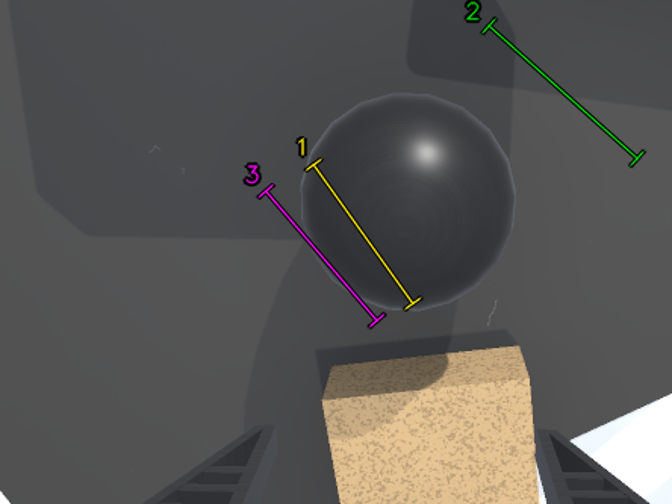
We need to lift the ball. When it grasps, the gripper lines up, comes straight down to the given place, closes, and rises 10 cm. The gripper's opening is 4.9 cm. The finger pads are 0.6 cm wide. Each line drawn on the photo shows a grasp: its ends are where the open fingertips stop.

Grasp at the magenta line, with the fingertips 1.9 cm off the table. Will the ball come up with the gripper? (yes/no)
no
